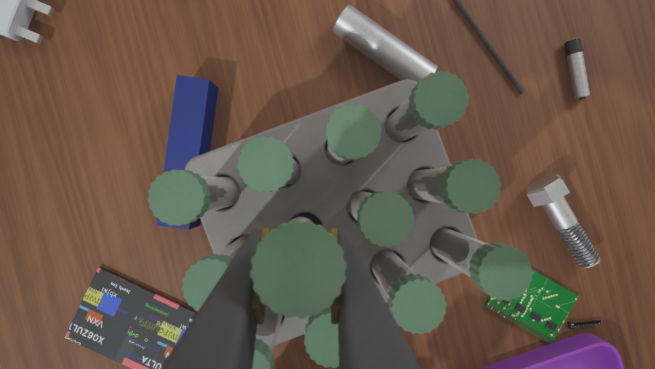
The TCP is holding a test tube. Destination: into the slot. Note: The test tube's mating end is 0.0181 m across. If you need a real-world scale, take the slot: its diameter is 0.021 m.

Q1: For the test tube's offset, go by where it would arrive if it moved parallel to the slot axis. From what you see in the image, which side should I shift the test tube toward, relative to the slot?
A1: The right
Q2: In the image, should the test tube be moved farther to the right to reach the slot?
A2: Yes
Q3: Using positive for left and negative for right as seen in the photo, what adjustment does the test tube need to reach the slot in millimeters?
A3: -2.2 mm
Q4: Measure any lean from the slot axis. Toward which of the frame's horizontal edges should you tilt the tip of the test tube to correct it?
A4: Toward the top edge
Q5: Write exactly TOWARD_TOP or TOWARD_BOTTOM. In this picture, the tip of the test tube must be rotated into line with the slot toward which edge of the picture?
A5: TOWARD_TOP
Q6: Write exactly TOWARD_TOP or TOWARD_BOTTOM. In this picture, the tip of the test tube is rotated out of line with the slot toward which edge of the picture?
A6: TOWARD_BOTTOM
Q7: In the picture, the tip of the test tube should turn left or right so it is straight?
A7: right
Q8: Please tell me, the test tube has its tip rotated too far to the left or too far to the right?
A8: Too far to the left.
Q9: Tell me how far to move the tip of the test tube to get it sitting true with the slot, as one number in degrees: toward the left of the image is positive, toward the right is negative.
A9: -3°
